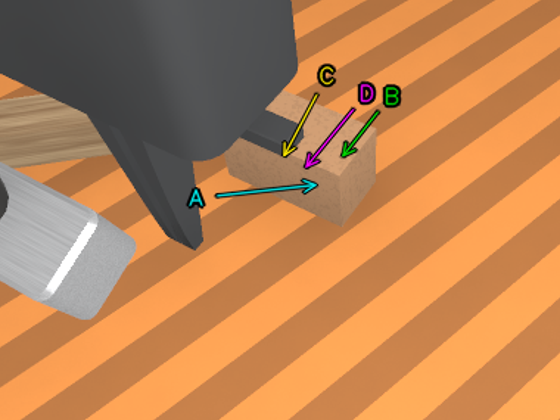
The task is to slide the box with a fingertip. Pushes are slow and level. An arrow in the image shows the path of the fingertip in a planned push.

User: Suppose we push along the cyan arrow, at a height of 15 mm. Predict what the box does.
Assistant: It slides, and turns counterclockwise by about 15° (seen from above).
